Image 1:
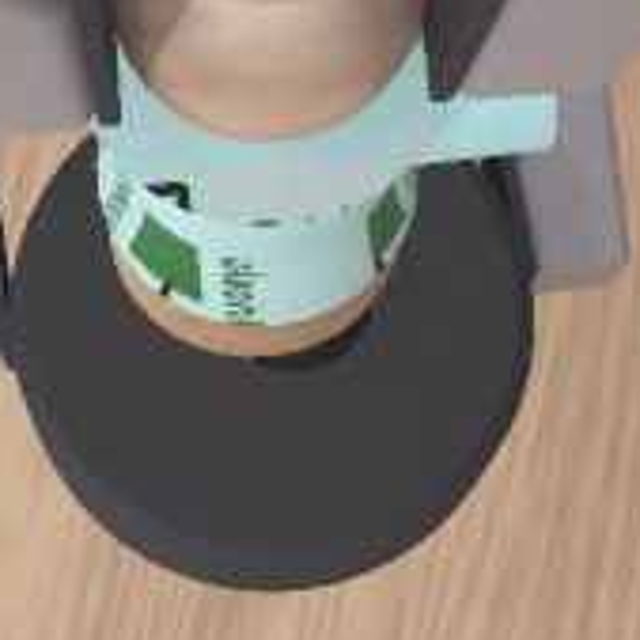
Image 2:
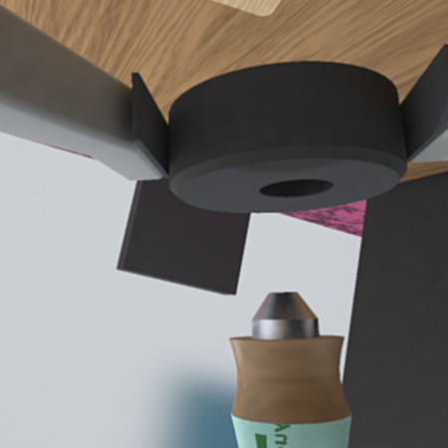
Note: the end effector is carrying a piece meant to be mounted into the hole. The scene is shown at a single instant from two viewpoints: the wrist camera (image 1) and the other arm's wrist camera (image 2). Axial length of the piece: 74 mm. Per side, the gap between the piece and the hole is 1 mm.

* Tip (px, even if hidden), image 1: x=252, y=248
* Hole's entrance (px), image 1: x=290, y=289
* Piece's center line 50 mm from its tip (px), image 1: x=262, y=59
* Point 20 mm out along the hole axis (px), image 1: x=298, y=231
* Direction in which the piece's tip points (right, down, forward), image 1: [0.13, 0.26, 0.96]
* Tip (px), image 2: x=283, y=292
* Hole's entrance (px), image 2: x=296, y=189
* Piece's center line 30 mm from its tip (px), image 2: x=291, y=442
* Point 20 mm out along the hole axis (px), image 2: x=303, y=280
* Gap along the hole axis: 22.1 mm
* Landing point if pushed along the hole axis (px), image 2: x=276, y=191
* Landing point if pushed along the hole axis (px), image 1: x=248, y=311
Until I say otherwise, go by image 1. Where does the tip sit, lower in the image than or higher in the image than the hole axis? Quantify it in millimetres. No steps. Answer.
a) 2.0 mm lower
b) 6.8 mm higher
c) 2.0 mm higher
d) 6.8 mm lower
a
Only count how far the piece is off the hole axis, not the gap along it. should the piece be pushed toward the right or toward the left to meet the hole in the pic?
toward the right
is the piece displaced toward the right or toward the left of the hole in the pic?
toward the left
